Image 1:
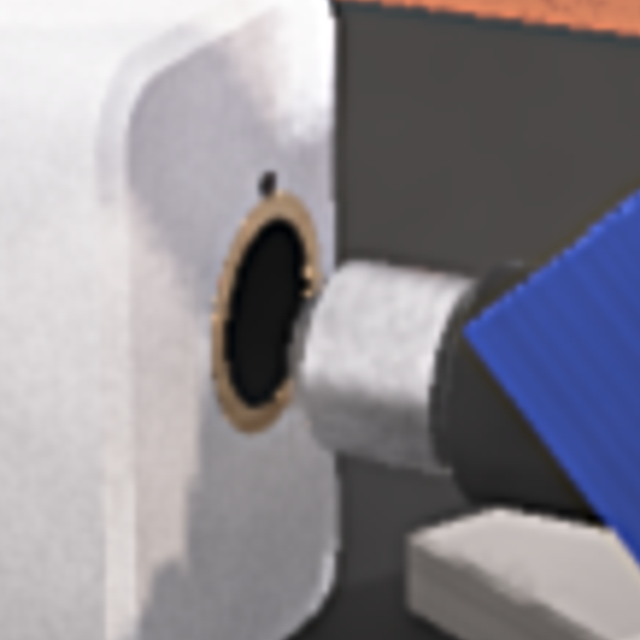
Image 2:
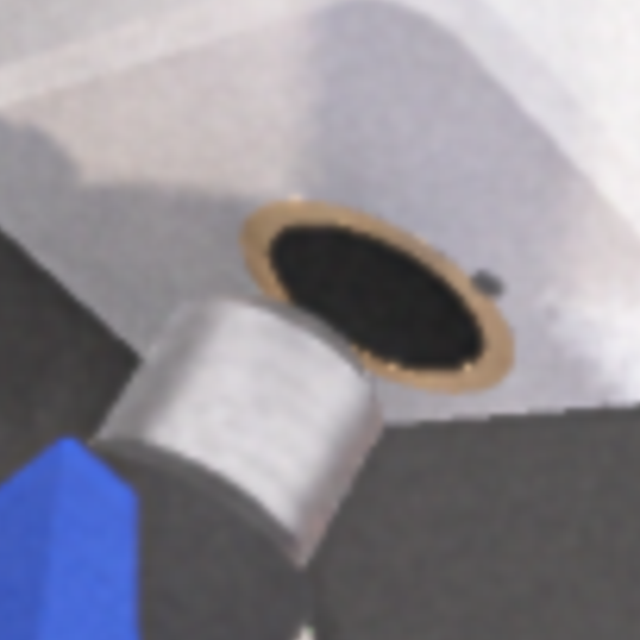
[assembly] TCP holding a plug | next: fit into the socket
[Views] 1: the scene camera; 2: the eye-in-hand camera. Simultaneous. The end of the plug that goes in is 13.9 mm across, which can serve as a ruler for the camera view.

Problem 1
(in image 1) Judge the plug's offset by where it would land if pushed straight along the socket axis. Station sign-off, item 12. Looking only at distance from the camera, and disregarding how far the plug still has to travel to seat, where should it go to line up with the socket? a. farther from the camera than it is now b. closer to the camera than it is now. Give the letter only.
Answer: a
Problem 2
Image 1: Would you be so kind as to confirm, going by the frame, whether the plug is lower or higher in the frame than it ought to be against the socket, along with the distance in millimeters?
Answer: Lower, 2.1 mm
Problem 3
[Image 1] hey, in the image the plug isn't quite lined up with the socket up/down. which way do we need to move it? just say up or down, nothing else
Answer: up
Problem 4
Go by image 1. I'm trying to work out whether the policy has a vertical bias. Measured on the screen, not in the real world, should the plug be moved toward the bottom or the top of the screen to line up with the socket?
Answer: Top
